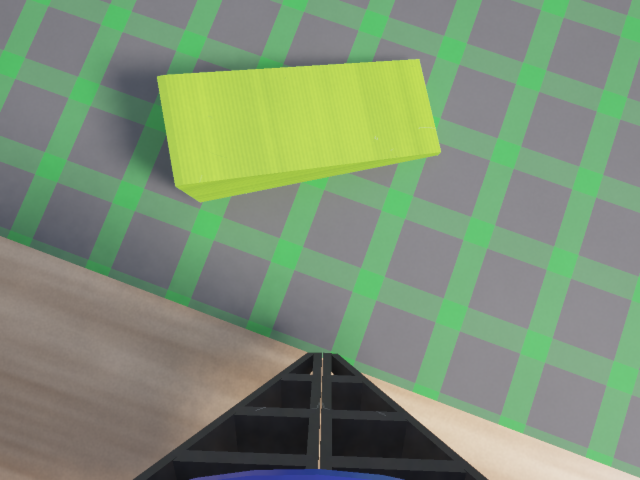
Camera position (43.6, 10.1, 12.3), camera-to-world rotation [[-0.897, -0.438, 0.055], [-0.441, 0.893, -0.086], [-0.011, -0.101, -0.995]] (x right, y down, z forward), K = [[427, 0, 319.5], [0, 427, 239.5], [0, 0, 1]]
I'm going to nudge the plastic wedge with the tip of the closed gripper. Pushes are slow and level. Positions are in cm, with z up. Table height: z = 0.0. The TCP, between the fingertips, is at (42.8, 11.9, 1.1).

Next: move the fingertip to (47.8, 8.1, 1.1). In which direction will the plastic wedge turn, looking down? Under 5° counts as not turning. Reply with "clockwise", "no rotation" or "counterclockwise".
clockwise

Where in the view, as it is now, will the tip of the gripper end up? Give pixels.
(217, 146)

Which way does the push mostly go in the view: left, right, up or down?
up

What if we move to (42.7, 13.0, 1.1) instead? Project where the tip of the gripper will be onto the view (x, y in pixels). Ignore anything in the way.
(304, 400)

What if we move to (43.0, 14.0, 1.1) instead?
(276, 431)

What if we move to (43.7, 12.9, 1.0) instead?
(272, 379)

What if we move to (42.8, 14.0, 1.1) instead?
(286, 435)

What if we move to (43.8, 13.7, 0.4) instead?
(256, 399)
